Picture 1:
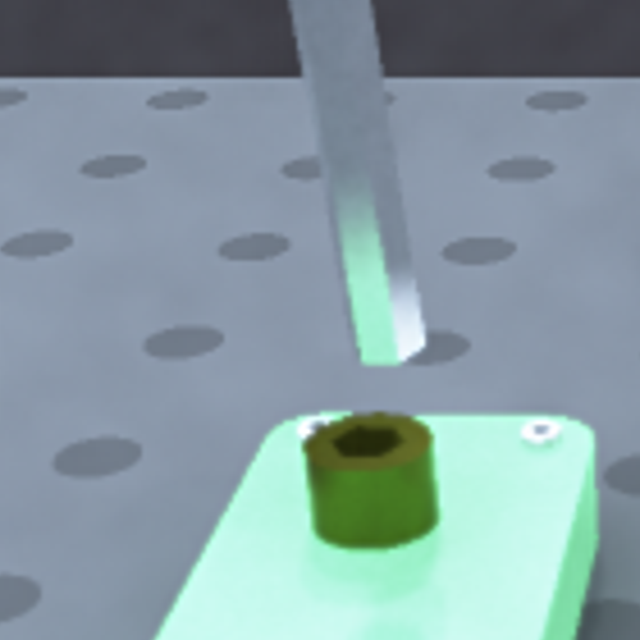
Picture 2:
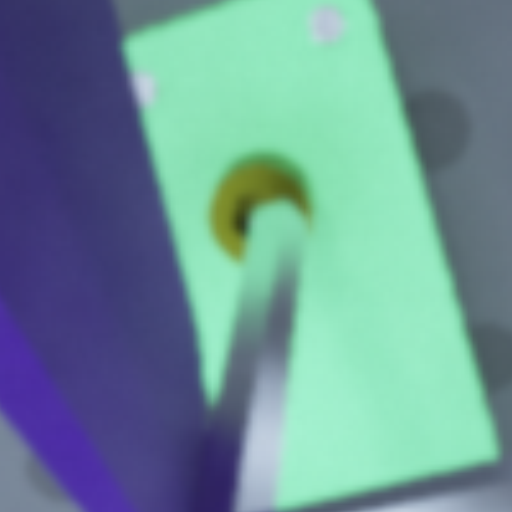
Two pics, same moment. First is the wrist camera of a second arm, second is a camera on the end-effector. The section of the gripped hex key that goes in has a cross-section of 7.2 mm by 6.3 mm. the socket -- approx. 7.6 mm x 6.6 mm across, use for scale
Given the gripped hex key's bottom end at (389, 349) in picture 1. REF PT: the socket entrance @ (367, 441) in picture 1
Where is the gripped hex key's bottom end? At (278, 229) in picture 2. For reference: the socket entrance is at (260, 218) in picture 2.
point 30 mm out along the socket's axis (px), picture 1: (337, 146)
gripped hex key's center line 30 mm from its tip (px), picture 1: (338, 52)
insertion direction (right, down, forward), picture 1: [0.05, 0.87, 0.49]
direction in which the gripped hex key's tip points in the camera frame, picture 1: [0.10, 0.82, 0.57]
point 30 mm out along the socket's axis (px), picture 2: (241, 286)
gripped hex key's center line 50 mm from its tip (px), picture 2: (245, 435)
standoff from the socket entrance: 9.8 mm
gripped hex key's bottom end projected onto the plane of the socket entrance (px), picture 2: (282, 210)
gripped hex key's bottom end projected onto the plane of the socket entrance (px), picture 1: (398, 441)

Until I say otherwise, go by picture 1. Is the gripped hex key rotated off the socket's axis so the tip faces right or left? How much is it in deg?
right, 3.6°

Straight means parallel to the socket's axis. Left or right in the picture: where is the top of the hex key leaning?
Left

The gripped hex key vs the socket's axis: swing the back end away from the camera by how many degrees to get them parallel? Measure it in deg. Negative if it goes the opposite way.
+5.1

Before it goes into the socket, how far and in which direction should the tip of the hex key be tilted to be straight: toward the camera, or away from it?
5.1° toward the camera

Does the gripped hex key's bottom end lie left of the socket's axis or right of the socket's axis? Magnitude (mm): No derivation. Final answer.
right, 2.9 mm

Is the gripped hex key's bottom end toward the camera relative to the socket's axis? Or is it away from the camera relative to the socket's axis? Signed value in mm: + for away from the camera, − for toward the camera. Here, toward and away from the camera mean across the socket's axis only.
-0.6

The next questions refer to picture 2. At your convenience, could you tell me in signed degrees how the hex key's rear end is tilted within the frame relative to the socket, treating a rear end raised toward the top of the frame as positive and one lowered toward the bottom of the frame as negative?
-6.2°

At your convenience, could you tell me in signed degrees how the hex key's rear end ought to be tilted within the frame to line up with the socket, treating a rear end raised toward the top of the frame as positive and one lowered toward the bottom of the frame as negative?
+6.2°
